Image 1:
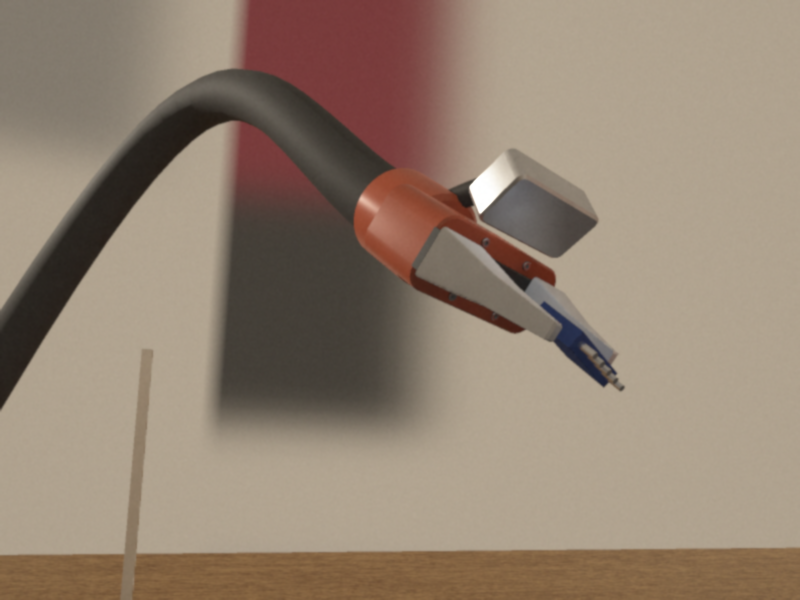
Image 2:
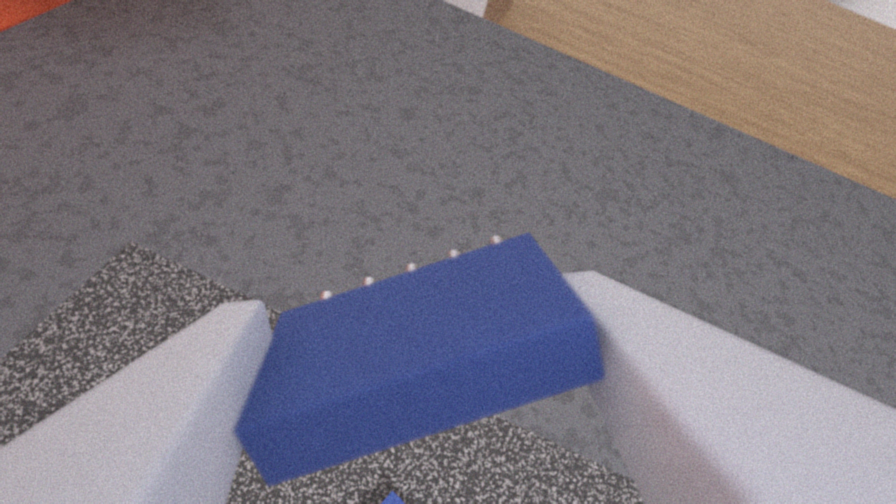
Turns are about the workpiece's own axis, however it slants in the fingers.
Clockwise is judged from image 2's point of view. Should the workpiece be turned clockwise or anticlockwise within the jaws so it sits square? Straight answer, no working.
clockwise

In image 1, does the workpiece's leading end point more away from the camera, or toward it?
toward

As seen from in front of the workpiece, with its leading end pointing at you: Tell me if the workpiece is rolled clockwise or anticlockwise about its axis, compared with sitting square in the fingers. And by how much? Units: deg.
clockwise, 14.2°

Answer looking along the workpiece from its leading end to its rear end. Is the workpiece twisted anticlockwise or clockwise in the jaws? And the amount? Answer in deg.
clockwise, 14.2°
